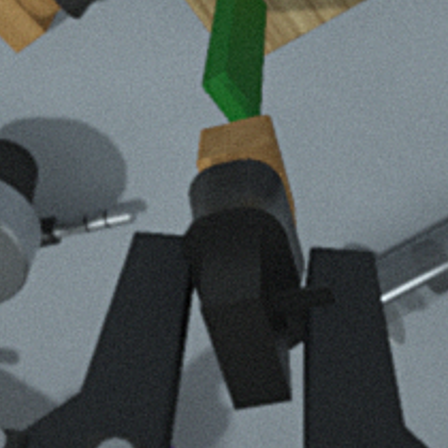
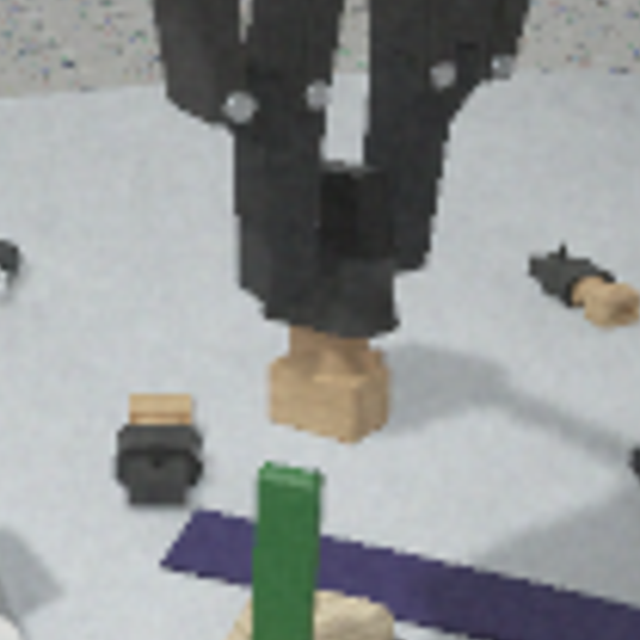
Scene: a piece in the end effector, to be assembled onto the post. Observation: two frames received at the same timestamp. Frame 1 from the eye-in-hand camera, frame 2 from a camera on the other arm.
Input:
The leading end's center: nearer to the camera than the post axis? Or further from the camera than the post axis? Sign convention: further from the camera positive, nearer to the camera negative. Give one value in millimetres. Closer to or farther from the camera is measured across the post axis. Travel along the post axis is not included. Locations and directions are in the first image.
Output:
+5.5
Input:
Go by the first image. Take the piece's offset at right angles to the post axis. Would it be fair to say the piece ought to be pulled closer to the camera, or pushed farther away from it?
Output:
pulled
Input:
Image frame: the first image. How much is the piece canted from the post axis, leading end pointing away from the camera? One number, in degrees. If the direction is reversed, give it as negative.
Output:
+7
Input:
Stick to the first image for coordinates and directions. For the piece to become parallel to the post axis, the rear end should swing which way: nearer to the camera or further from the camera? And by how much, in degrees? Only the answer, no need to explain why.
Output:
7 degrees further
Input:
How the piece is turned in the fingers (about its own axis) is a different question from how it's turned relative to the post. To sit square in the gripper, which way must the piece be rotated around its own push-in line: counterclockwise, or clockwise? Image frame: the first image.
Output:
It must be rotated clockwise, by 18 degrees.
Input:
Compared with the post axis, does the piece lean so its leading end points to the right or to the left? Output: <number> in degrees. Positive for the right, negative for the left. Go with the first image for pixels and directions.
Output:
-2
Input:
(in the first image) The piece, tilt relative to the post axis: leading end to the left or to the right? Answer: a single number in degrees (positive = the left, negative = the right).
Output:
+2
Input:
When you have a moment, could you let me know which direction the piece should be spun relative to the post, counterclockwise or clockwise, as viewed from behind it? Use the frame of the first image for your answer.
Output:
Counterclockwise
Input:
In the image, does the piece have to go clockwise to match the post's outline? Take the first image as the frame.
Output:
No.
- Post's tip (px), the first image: [230, 106]
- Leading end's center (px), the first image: [248, 168]
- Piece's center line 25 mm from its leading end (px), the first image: [247, 243]
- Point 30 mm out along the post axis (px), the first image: [220, 200]
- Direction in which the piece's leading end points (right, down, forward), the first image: [0.07, -0.44, 0.89]
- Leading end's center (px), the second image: [328, 422]
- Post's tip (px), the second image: [291, 470]
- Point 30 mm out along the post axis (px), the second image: [297, 337]
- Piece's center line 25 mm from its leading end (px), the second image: [329, 301]
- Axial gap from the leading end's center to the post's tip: 12.6 mm
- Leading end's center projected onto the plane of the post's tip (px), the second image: [324, 477]
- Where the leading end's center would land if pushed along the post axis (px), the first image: [250, 131]
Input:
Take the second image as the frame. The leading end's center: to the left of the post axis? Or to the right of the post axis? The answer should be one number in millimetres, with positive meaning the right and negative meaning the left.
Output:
+6.8
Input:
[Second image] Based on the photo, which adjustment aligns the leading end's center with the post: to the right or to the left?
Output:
Left
